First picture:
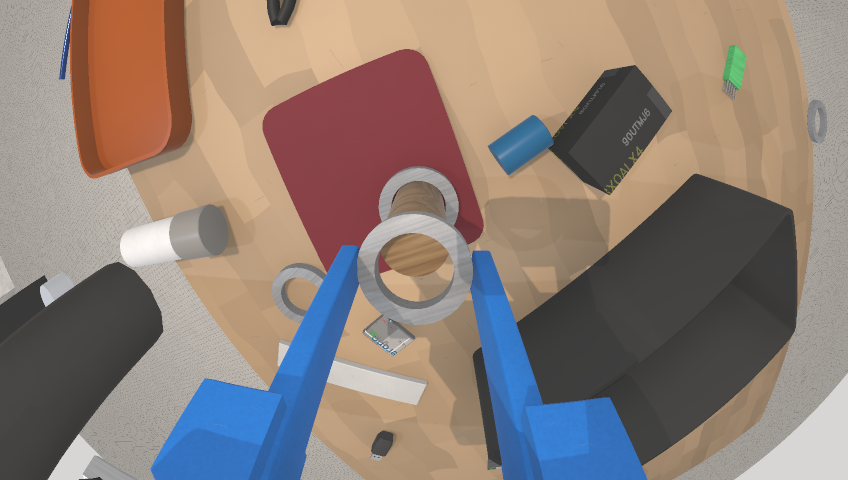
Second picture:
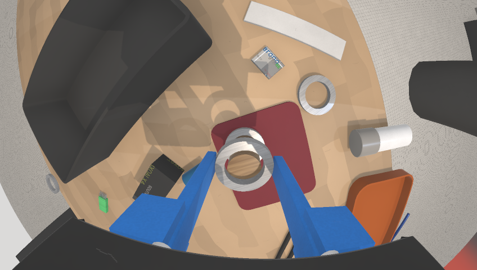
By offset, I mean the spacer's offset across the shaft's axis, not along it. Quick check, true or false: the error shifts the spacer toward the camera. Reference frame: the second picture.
True
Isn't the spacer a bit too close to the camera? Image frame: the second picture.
Yes
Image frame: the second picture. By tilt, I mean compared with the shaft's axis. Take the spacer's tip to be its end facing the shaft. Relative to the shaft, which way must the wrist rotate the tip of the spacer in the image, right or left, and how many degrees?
Right, 4 degrees
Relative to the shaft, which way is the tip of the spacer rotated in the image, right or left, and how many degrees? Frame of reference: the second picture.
Left, 4 degrees
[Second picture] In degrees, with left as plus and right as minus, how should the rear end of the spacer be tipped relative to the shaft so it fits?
+4°
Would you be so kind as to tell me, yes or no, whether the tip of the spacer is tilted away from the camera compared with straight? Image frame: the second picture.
No
